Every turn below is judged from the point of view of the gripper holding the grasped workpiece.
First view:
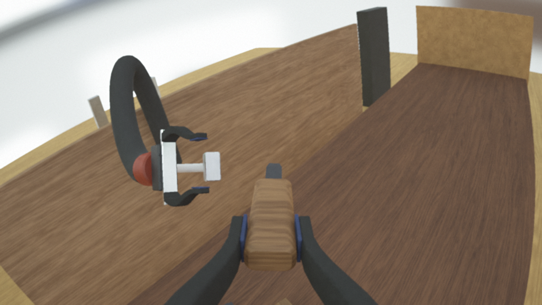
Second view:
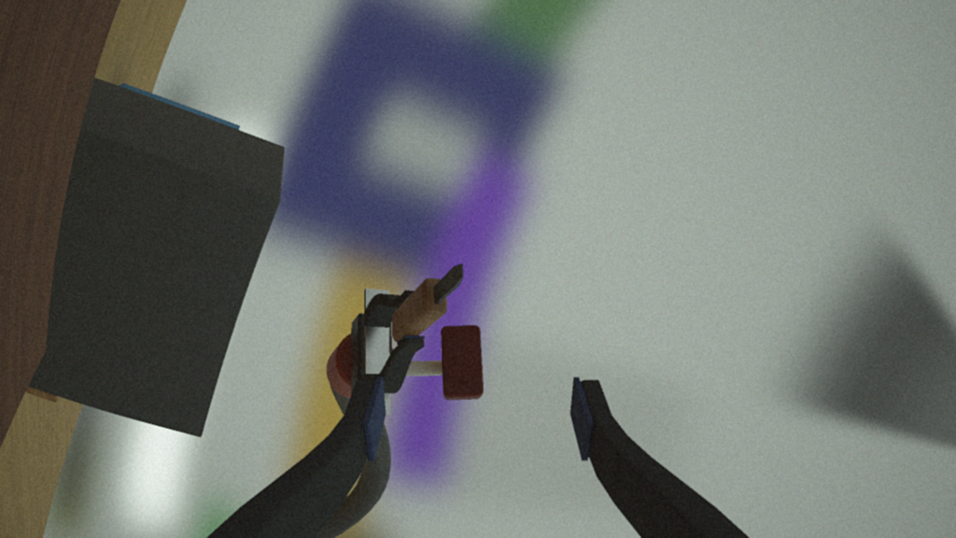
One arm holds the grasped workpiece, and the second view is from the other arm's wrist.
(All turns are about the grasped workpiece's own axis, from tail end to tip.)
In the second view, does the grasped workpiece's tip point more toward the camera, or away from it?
toward
